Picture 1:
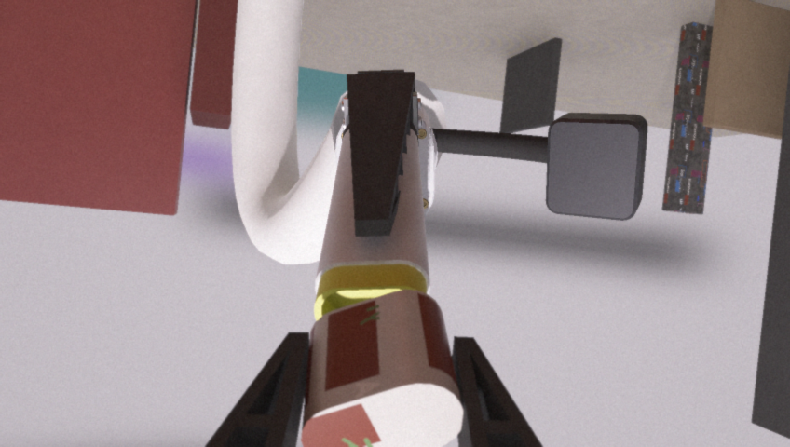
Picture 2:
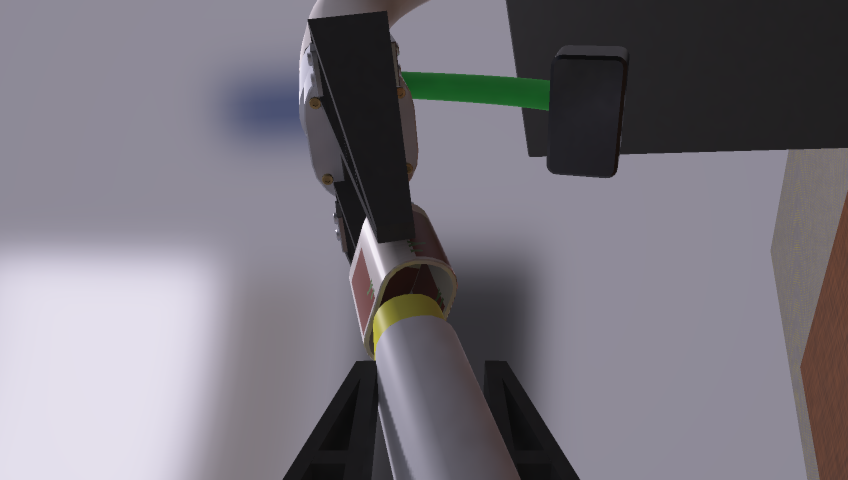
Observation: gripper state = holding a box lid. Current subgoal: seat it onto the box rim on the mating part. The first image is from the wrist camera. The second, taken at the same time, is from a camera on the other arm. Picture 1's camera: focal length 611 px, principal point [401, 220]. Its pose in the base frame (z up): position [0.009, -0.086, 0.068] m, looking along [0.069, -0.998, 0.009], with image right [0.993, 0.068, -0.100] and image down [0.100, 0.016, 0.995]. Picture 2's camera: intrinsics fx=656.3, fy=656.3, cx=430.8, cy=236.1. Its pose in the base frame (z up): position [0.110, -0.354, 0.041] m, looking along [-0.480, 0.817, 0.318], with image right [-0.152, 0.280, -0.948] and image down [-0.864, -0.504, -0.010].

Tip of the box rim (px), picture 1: [371, 312]
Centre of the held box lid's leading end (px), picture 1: [376, 330]
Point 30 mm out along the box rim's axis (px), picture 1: [366, 399]
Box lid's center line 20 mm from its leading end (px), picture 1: [380, 392]
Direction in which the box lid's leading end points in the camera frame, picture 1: [-0.07, -0.50, 0.86]
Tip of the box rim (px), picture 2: [408, 348]
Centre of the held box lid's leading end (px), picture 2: [410, 316]
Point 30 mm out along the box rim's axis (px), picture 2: [387, 282]
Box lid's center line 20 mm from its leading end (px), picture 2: [395, 271]
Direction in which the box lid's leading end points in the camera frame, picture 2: [0.22, 0.50, -0.84]
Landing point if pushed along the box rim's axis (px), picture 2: [419, 340]
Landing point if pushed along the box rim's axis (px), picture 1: [377, 303]
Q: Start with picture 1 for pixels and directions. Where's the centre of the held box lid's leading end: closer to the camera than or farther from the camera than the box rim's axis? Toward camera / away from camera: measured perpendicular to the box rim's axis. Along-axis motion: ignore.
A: Closer
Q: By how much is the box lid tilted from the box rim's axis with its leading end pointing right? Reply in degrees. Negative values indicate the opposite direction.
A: -4
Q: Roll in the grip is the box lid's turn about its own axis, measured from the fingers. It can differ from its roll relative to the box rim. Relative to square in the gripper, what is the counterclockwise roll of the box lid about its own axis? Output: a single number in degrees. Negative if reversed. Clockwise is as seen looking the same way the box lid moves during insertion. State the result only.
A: 21
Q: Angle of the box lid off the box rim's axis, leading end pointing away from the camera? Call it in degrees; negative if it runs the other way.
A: 0
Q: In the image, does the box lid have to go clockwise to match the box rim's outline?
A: Yes.
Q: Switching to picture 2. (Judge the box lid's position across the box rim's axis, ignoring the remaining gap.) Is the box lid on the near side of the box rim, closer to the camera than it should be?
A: Yes
